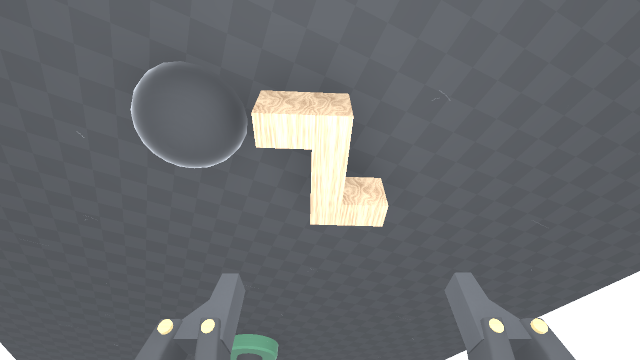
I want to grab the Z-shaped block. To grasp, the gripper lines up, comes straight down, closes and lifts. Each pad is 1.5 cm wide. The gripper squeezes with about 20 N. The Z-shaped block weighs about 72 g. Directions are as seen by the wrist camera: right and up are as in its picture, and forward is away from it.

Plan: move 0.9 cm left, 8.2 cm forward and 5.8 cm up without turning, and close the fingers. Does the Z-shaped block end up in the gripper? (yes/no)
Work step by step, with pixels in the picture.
Open fingertips: [262, 162] and [383, 161]
Their height above the table: 1.0 cm
Way in: clear.
The fingers overlap it by 2.2 cm from their tips.
Width at the pads: 2.2 cm
Once gripped, the pads press on it head-on.
Weight: about 72 g
Center of mass: [327, 165], 0.2 cm horizontally from the middle of where it's gripped
The pads can hold that.
Answer: yes
